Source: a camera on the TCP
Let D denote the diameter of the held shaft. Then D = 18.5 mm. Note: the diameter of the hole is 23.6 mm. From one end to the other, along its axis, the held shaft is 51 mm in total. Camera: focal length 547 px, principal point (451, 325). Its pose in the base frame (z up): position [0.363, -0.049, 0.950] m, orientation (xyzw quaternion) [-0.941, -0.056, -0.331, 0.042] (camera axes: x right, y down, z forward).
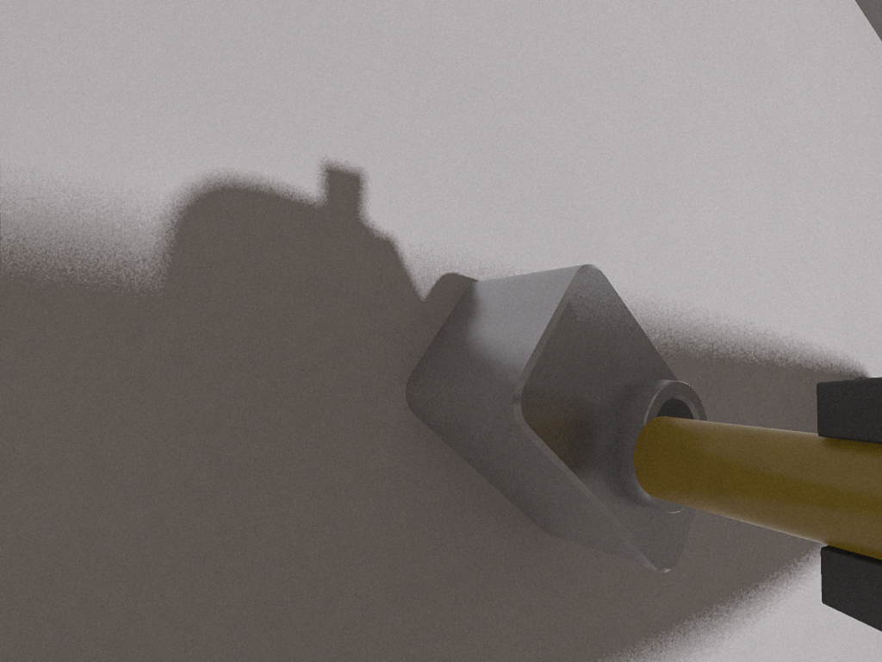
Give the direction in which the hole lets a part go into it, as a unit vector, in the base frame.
[0.00, 0.00, -1.00]

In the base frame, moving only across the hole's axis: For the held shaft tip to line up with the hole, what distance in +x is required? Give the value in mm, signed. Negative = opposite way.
15

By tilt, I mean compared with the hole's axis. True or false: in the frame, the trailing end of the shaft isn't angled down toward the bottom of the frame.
False

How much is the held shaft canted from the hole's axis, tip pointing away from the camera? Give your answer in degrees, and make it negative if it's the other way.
9

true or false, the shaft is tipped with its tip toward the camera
false

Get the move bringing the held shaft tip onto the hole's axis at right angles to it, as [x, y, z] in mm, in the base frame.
[14.6, 1.9, 0.0]

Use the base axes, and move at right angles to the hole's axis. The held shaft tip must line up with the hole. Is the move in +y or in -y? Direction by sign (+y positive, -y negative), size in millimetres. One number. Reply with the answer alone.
2

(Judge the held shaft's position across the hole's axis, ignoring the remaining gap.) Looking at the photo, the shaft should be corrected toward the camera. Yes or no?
No

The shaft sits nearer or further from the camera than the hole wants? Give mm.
Nearer, 14 mm.
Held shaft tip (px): (662, 456)
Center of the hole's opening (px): (678, 446)
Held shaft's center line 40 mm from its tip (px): (861, 495)
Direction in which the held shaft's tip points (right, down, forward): [-0.49, 0.05, 0.87]
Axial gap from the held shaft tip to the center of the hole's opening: 4 mm
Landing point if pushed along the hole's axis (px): (646, 454)
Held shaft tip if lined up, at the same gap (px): (694, 448)
